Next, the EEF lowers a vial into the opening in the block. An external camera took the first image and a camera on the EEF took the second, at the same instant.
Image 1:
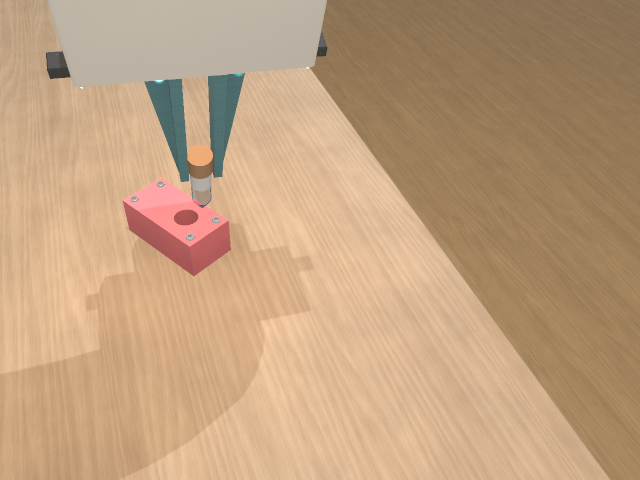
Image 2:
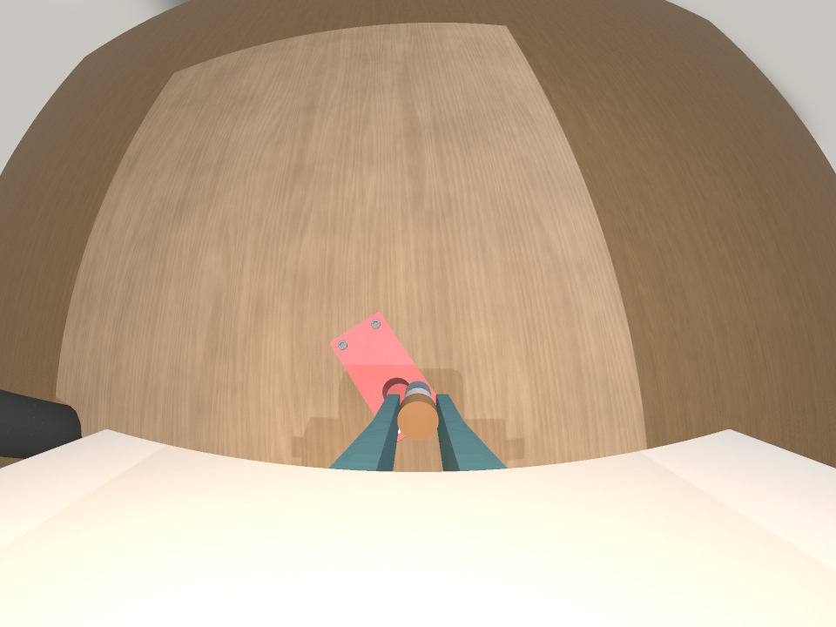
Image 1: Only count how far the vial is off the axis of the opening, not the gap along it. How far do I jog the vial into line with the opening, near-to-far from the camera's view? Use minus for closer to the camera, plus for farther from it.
-1.8 mm
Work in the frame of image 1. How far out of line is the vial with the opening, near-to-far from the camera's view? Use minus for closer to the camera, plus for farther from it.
+1.8 mm
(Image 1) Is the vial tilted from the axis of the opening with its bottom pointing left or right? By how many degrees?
left, 1 deg
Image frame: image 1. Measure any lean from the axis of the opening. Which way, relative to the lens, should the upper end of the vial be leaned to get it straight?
Away from the lens
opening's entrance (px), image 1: (186, 217)
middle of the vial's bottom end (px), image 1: (202, 205)
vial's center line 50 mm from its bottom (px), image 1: (199, 160)
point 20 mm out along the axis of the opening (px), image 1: (182, 193)
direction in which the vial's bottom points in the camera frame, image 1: [-0.15, 0.48, 0.87]
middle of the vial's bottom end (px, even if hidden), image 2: (417, 388)
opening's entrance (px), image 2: (396, 392)
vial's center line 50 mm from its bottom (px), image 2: (417, 417)
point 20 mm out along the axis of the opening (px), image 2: (394, 387)
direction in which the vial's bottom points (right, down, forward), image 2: [0.00, 0.00, 1.00]
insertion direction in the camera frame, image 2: [0.01, 0.33, 0.94]
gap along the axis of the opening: 6.4 mm
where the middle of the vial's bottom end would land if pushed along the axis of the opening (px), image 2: (418, 389)
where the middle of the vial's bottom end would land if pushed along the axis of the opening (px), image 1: (203, 213)
